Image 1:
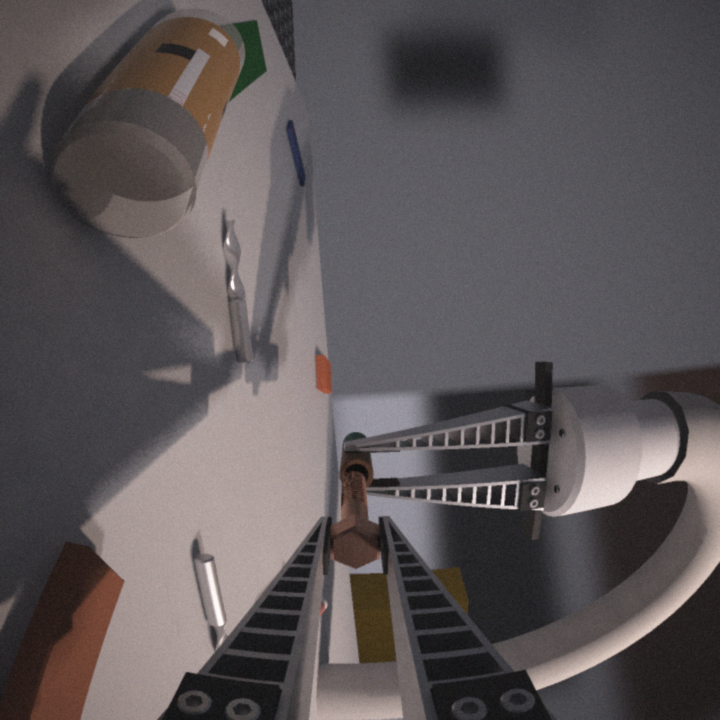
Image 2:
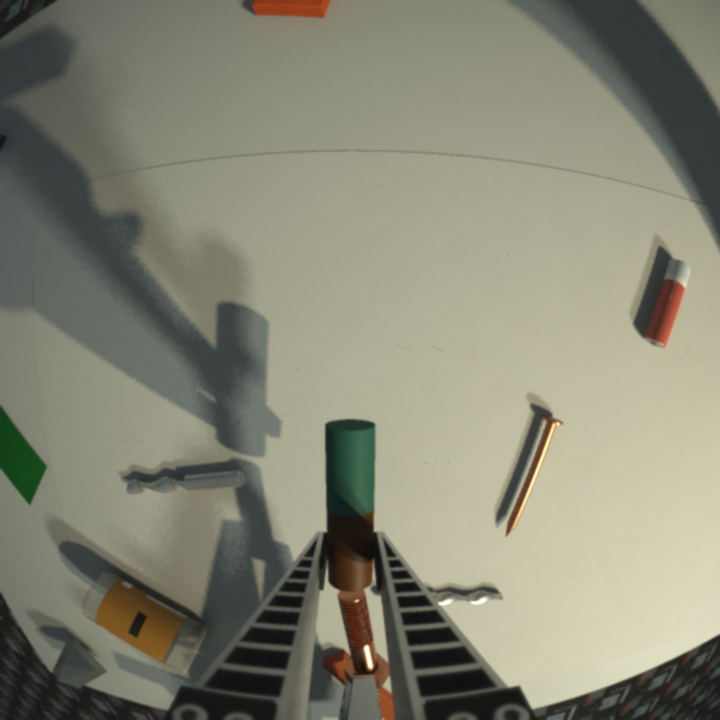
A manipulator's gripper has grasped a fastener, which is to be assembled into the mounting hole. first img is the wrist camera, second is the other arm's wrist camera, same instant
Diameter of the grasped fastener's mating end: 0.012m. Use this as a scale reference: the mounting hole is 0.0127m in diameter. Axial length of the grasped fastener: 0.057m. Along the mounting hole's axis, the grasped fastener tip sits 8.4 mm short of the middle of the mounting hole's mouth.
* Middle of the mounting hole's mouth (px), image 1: (356, 475)
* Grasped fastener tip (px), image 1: (353, 481)
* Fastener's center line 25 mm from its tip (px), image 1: (354, 507)
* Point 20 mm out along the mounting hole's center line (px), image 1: (356, 488)
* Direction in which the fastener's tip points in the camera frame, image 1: [-0.01, -0.18, 0.98]
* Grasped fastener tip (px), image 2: (351, 593)
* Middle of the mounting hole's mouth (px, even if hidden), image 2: (350, 579)
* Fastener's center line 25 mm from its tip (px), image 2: (359, 634)
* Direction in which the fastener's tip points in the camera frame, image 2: [-0.15, -0.99, -0.06]
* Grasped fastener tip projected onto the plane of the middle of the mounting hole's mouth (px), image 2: (351, 577)
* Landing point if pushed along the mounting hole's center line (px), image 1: (353, 475)
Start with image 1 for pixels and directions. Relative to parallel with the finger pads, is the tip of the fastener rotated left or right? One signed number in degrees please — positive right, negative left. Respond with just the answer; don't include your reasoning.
-0.7
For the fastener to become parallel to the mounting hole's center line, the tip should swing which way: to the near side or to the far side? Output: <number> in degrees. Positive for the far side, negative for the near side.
8.6
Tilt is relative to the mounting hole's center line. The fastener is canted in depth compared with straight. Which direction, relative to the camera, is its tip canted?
Toward the camera
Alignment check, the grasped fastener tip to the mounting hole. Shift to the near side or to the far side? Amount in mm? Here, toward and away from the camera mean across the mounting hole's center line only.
Near side, 0.3 mm
